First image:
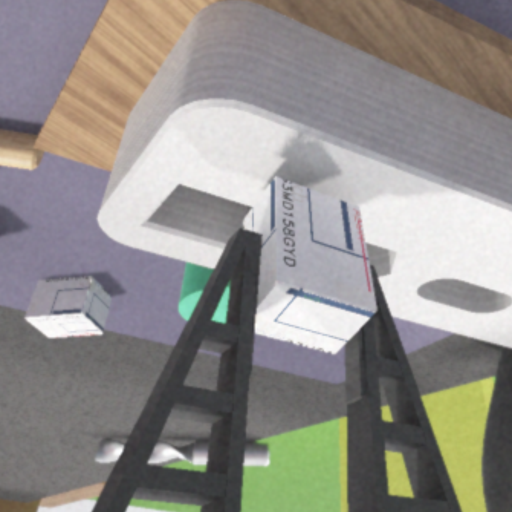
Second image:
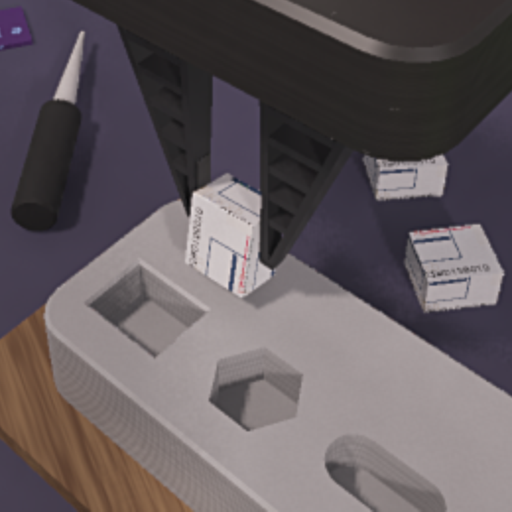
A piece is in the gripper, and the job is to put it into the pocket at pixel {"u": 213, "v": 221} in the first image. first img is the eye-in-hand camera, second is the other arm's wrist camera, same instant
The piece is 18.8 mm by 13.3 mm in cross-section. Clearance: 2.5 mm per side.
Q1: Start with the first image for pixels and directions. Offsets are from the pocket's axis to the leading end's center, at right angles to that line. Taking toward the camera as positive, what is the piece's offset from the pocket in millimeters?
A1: 13.8 mm

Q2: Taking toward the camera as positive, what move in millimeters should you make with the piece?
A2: -13.8 mm

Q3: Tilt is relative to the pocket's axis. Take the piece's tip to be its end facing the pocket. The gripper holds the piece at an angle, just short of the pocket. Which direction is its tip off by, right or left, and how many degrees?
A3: Left, 3 degrees

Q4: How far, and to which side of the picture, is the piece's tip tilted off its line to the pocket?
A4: 3° to the left

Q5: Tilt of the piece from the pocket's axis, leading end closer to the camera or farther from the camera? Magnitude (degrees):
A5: 12 deg farther

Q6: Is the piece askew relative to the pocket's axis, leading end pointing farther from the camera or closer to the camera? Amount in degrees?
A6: 12 deg farther

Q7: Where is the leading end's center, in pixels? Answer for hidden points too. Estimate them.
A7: [301, 212]

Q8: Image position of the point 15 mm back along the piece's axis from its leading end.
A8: [305, 282]

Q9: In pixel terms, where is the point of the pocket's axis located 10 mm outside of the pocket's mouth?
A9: [206, 268]

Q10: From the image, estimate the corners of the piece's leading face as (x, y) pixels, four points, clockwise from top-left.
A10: [275, 175], [359, 205], [325, 246], [243, 219]

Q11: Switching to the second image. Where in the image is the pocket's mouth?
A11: [147, 306]

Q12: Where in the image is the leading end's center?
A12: [229, 269]

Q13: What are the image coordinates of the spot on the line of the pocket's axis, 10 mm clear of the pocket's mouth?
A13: [145, 279]

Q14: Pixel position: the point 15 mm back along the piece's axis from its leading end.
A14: [236, 221]

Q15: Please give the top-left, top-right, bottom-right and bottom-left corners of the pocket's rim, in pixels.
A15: [88, 302], [139, 261], [206, 309], [155, 354]

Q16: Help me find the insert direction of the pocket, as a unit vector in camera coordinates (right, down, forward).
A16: [0.02, 0.80, 0.60]

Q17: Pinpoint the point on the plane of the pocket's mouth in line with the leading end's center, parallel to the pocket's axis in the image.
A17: [229, 280]

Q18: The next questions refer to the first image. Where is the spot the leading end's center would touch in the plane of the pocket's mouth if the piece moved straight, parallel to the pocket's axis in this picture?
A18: [301, 192]

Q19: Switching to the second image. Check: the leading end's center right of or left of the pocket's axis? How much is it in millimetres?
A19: 21.3 mm right
